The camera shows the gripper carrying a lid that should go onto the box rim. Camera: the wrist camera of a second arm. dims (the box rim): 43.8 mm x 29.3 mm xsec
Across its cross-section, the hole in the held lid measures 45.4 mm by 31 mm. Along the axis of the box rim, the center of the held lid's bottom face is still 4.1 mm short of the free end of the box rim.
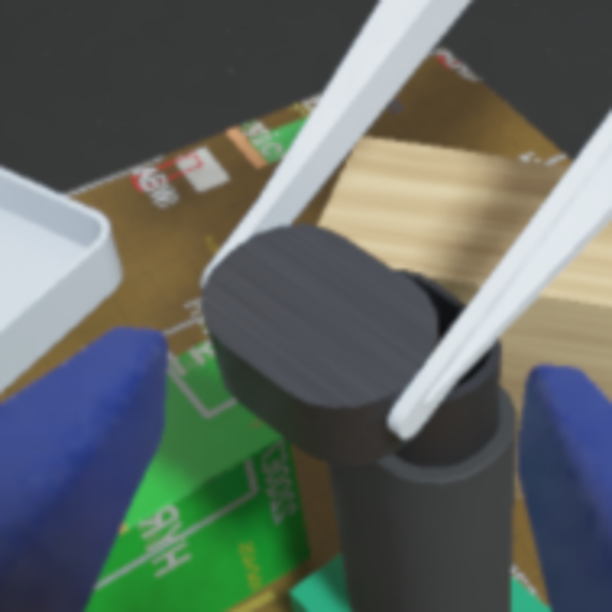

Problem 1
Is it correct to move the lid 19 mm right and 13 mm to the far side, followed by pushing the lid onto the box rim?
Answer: No. Tilt the lid's tail end 6° to the far side, pivoting on its leading end. Twist it 7° clockwise, as seen from its tail end. Then make that move, and push it straight on.
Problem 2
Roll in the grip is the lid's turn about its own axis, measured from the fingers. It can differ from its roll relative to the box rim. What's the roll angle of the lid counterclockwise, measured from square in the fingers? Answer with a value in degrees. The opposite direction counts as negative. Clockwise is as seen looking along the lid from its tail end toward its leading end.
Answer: 0
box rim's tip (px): [411, 332]
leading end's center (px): [328, 372]
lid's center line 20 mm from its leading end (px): [319, 315]
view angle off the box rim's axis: 43°
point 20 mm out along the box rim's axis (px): [406, 267]
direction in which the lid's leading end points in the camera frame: [0.00, 0.61, 0.79]
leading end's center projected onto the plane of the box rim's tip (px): [329, 385]
